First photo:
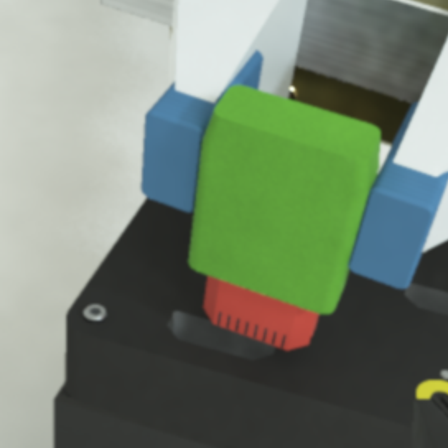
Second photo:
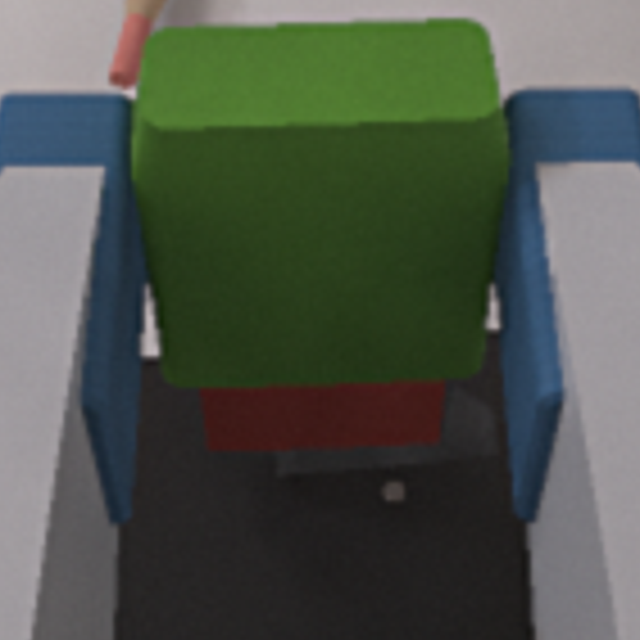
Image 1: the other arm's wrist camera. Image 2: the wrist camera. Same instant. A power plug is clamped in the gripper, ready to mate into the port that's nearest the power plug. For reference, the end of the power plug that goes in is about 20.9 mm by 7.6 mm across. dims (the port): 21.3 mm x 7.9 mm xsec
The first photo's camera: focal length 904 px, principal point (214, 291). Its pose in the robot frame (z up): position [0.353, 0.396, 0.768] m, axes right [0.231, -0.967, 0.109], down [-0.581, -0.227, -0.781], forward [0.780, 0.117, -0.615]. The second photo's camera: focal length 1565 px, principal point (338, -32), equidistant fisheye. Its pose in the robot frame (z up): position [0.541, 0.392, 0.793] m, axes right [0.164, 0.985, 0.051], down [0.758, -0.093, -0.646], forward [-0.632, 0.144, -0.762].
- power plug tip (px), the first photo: (256, 323)
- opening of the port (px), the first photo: (220, 336)
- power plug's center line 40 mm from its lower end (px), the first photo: (290, 154)
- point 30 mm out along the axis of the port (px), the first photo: (240, 206)
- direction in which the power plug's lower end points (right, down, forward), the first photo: [-0.10, 0.69, 0.72]
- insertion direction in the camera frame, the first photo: [-0.11, 0.78, 0.61]
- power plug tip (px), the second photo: (321, 414)
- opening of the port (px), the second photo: (384, 428)
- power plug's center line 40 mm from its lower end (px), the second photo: (319, 130)
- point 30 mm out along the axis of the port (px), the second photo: (413, 279)
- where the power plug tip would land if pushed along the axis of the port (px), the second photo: (319, 436)
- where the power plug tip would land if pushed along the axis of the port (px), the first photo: (252, 344)

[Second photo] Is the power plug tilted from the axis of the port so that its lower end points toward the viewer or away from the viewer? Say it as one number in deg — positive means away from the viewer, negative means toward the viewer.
-7

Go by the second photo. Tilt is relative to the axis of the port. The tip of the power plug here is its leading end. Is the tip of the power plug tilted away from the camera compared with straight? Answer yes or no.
no

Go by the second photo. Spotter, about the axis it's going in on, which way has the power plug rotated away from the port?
Clockwise

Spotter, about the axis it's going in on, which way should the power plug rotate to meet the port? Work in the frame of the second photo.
Counterclockwise

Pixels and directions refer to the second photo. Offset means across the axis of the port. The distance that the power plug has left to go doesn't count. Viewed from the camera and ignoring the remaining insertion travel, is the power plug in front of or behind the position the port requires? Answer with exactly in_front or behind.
in_front

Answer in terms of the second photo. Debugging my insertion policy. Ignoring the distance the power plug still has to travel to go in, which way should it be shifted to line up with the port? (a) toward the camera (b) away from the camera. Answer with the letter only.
b

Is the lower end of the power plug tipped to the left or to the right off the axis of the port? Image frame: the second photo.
right

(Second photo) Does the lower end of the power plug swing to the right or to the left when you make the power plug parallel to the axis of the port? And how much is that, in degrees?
left, 4°
